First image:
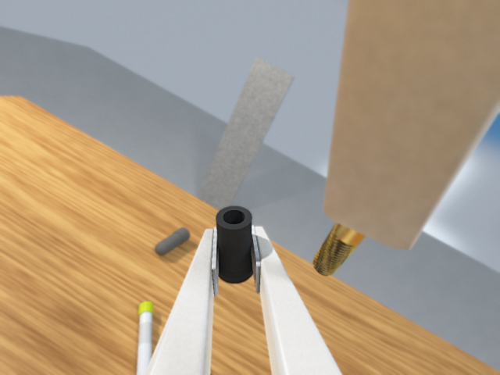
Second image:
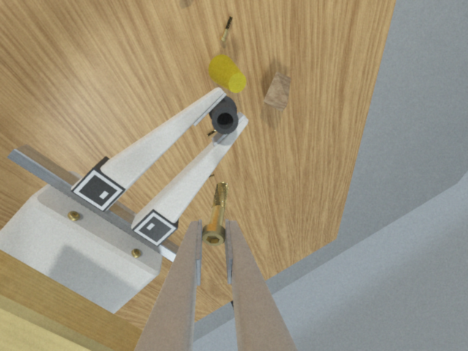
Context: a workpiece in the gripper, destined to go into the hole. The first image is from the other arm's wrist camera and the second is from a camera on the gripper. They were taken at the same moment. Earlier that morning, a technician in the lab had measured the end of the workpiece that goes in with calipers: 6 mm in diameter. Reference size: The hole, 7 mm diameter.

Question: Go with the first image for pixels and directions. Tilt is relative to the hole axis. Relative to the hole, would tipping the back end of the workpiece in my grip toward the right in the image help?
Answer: No
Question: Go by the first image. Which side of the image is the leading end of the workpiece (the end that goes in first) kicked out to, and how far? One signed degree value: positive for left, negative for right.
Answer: 6°
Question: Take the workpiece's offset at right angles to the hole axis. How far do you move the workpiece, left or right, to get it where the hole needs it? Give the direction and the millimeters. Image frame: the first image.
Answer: 26.0 mm left
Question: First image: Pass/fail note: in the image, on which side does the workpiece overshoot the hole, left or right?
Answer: Right
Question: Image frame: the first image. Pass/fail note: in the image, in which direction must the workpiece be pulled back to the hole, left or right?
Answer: Left
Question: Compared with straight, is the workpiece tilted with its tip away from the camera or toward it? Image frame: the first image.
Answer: It's tilted with its tip away from the camera.
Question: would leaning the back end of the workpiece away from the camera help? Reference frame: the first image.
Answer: yes
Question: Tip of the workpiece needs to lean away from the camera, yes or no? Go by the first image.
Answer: No
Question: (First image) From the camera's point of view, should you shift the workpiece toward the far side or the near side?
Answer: The far side
